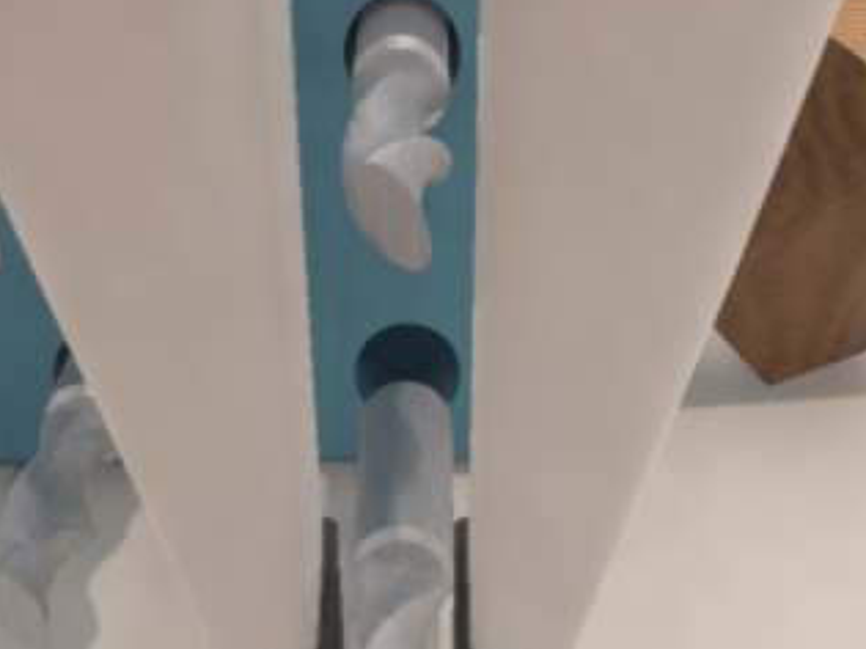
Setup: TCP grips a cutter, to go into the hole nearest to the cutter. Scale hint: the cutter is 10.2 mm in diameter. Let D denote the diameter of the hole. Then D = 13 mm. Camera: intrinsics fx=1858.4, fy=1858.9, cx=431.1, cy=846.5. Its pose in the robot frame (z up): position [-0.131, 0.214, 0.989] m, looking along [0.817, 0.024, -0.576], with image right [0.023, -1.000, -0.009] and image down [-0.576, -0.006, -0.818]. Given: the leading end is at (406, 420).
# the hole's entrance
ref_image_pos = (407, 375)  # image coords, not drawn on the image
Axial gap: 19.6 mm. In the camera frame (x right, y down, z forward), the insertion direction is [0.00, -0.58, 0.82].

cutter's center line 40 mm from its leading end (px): (401, 597)
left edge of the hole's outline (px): (354, 373)
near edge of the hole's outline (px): (409, 322)
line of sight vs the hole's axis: 21°
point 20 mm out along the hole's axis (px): (406, 440)
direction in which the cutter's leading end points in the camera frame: [0.00, -0.60, 0.80]
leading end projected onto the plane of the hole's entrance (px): (407, 357)
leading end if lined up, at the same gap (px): (406, 438)
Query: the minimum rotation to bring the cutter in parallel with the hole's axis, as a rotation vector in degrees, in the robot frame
[0, 2, 0]
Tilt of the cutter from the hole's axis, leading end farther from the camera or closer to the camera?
closer
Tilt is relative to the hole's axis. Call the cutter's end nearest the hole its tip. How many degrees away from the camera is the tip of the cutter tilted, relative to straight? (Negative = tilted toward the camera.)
-2°
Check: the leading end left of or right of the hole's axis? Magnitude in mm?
left, 0.1 mm
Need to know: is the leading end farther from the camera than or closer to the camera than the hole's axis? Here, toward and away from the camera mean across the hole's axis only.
closer
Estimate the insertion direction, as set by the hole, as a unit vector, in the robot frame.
[1.00, 0.02, 0.00]
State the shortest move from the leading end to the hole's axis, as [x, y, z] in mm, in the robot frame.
[0.0, 0.0, -2.2]
